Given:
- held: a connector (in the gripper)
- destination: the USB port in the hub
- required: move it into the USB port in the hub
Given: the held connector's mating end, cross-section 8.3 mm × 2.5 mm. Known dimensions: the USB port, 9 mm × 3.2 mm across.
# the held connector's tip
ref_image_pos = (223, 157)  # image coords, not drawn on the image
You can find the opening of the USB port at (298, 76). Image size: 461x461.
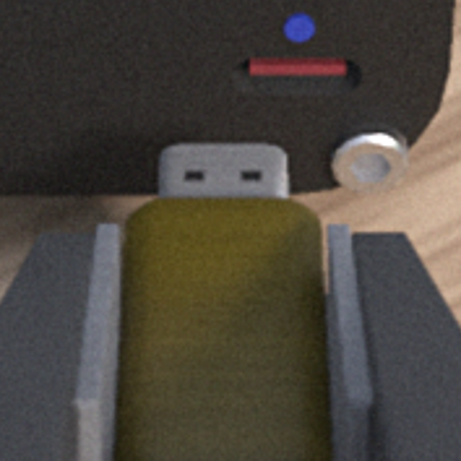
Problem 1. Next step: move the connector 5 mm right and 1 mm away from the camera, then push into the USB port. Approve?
Yes. It's already straight, so go ahead.

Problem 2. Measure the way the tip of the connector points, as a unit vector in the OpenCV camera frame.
[0.00, -0.59, 0.81]

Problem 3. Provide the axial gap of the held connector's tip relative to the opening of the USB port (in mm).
10

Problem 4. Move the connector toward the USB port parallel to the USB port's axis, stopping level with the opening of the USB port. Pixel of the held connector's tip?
(223, 66)

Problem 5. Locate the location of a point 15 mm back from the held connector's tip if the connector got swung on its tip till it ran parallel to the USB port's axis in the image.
(223, 317)

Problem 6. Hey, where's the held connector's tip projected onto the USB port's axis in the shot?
(301, 168)

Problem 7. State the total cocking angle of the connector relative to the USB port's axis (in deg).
0
